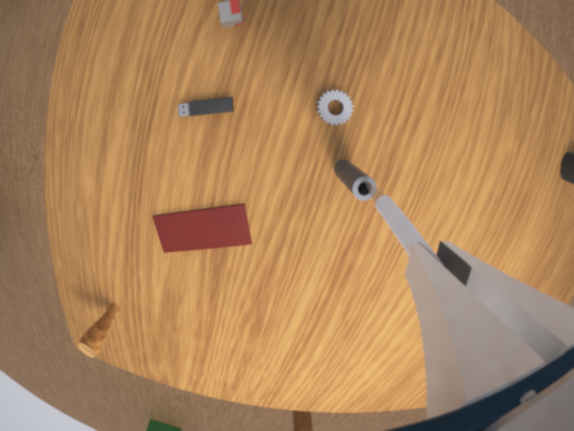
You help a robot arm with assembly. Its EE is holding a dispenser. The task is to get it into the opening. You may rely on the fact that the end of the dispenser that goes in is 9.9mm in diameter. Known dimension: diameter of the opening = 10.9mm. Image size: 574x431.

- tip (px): (365, 181)
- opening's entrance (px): (364, 188)
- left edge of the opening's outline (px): (357, 188)
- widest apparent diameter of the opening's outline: 14 px
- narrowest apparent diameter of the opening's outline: 13 px
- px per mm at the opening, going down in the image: 1.3
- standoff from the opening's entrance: 0.2 cm
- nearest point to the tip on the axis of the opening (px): (365, 189)
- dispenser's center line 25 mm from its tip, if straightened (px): (377, 191)
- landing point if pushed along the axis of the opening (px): (365, 180)
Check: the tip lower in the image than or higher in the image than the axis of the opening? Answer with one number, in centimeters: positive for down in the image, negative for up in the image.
-0.6
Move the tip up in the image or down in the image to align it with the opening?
down
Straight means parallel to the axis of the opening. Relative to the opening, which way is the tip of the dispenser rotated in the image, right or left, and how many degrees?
Left, 2.7 degrees
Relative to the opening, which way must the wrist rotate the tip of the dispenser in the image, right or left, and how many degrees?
Right, 2.7 degrees
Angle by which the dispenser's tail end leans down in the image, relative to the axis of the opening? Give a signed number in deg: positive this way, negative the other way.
9.1
